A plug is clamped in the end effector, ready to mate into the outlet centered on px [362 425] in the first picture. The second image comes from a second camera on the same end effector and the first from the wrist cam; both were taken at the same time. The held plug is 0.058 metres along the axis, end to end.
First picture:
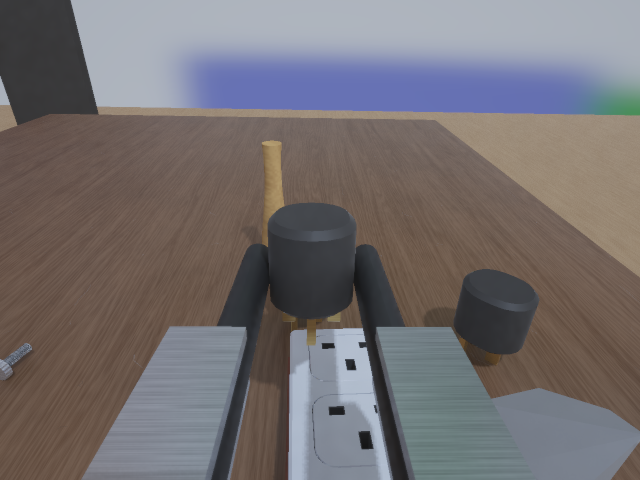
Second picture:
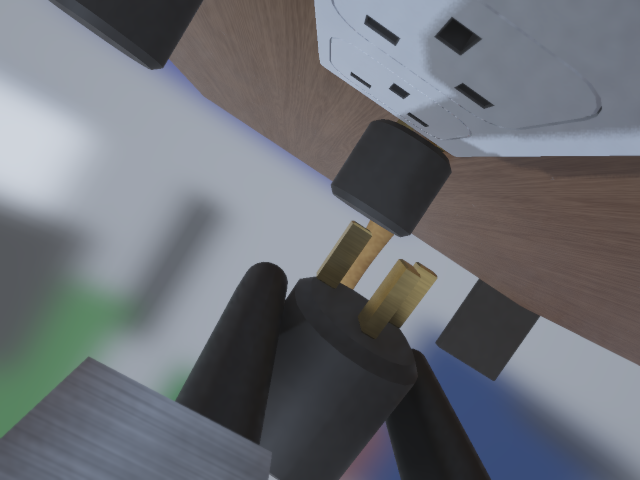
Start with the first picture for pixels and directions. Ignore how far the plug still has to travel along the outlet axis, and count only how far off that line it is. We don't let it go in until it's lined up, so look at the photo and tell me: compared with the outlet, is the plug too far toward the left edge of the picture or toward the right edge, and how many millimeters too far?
Toward the left edge, 25.6 mm

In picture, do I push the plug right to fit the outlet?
Yes

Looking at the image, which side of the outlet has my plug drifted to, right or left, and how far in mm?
Left, 25.6 mm

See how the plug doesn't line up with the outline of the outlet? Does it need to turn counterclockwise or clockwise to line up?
counterclockwise

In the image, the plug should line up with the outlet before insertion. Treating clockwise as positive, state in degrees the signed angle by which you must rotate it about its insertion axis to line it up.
-3°

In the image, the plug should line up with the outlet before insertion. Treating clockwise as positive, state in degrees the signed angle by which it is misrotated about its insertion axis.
+3°

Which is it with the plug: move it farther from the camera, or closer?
Move it closer to the camera, 20.4 mm.

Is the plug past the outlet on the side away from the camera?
Yes
